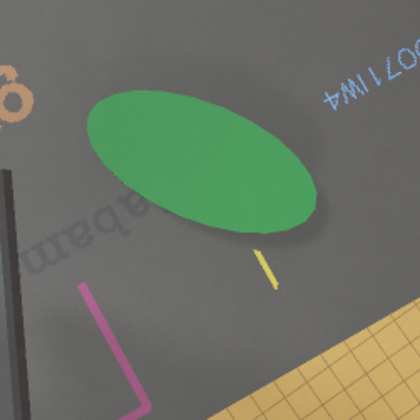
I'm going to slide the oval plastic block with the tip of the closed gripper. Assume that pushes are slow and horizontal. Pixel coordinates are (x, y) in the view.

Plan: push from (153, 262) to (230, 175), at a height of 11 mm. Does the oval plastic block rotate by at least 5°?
Yes.
